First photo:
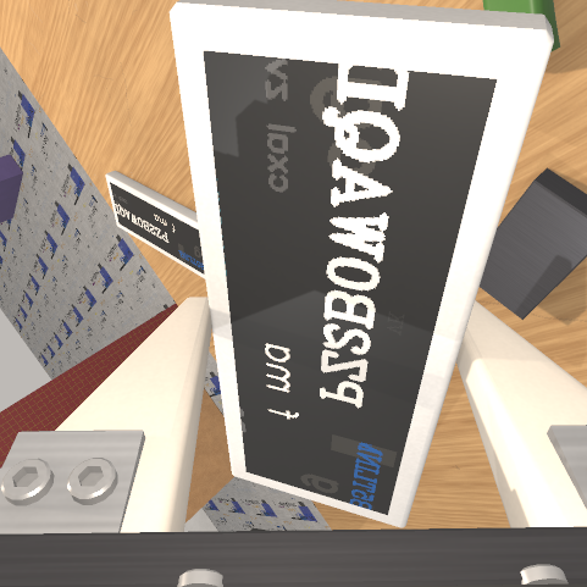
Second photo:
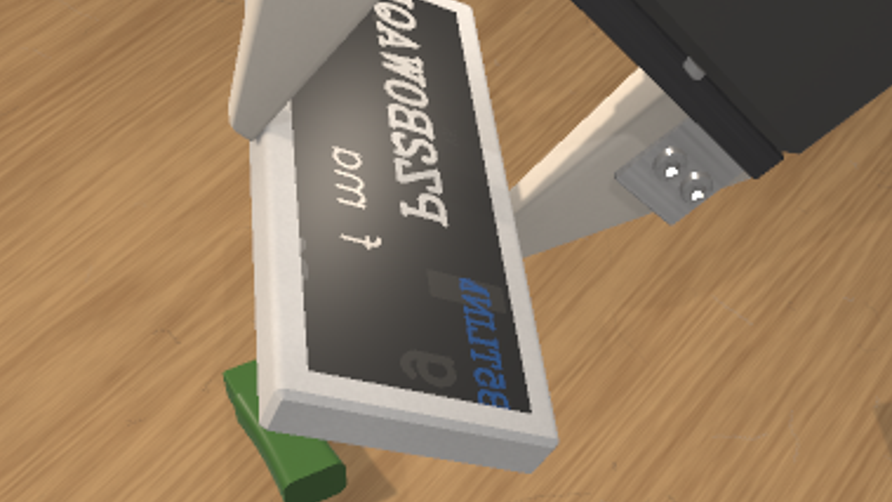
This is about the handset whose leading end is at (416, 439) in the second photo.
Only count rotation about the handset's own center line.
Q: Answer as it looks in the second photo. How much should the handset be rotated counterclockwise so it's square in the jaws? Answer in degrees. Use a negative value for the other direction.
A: -19.2
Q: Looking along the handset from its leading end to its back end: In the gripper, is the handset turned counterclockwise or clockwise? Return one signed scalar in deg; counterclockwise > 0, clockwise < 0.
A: 19.2
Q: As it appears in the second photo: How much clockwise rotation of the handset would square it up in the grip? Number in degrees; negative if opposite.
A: 19.2
